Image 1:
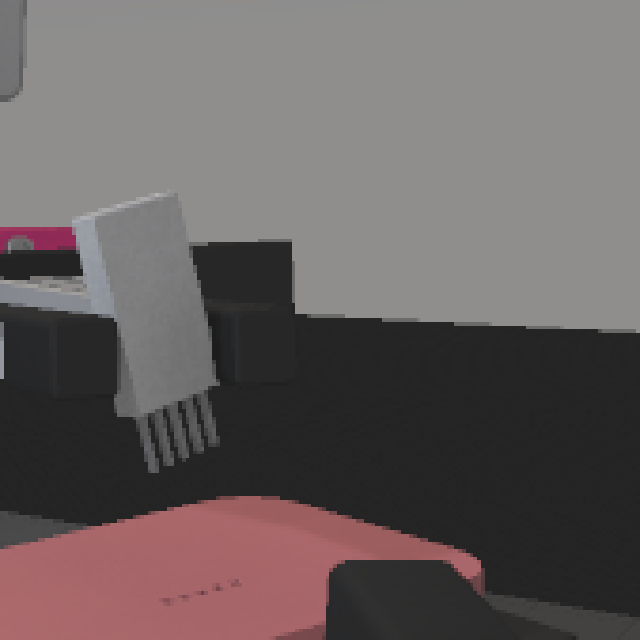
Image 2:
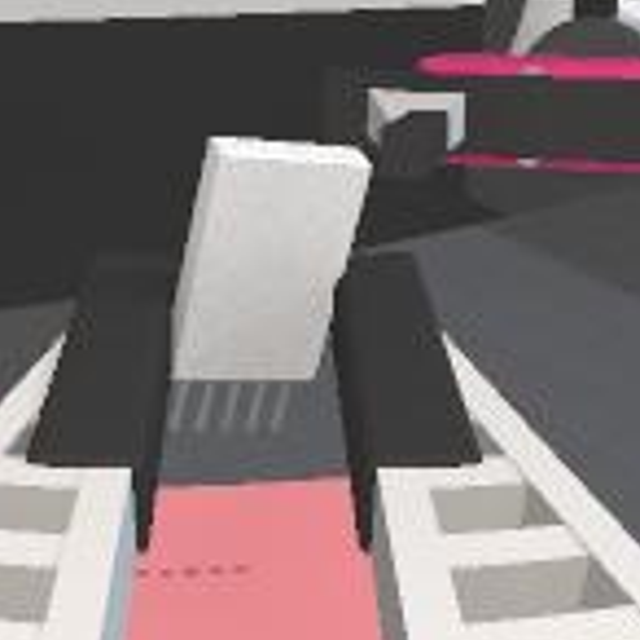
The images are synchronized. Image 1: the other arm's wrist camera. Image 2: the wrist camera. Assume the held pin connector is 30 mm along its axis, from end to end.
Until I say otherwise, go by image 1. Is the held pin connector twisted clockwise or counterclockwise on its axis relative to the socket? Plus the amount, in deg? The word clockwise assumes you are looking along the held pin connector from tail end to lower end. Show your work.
Across its lower end, its midline runs from (151, 473) to (216, 443)
Matched to the socket, that would run from (147, 472) to (220, 444)
So it's rolled about 7° counterclockwise
Answer: 7° counterclockwise
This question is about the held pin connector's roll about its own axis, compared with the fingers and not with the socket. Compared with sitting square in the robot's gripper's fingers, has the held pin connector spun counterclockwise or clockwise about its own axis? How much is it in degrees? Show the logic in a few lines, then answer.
Across its lower end, its midline runs from (151, 473) to (216, 443)
Square in the fingers, that would run from (143, 471) to (225, 444)
So it's rolled about 17° counterclockwise
Answer: 17° counterclockwise
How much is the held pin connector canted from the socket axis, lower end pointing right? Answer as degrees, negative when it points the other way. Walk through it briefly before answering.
Lower end at (184, 458)
20 mm back along its center line: (143, 286)
If it were straight, that would be at (174, 283)
The difference has a component of 30.7 px left
At about 9.01 px/mm, that's 30.7 / 9.01 = 3.4 mm
Its tail end leans asin(3.4 / 20) = 10° that way, so its lower end points right
Answer: 10
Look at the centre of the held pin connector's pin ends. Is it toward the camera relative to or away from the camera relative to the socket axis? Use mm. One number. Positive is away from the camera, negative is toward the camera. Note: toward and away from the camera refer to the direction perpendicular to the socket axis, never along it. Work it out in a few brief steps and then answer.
Image 1: lower end at (184, 458), socket at (202, 592)
Image 2: lower end at (224, 427), socket at (190, 570)
Let g be the gap along the axis, d the offset away from image 1's camera, and s the offset to the right in image 1
s ≈ -1.1 mm
In image 1 it looks 14.5 mm out along the axis: 0.95 g + 0.33 d = 14.5
In image 2 it looks 14.1 mm out along the axis: 0.77 g - 0.55 d + 0.33 s = 14.1
Solving: g = 16.4 mm, d = -3.3 mm
Answer: -3.3
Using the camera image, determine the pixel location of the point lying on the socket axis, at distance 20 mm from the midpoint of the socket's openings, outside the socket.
(192, 420)
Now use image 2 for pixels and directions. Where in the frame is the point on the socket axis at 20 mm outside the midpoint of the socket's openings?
(197, 407)
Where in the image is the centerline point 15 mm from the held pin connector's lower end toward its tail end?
(256, 297)
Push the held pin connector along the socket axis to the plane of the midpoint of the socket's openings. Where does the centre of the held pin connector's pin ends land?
(217, 558)
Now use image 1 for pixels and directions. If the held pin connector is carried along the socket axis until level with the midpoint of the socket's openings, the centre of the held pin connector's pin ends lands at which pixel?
(193, 601)
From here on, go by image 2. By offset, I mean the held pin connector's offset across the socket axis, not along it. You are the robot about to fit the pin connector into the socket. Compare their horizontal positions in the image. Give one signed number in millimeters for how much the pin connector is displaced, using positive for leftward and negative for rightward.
-2.6 mm
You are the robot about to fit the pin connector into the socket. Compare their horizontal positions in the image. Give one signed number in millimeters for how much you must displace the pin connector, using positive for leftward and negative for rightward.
+2.6 mm
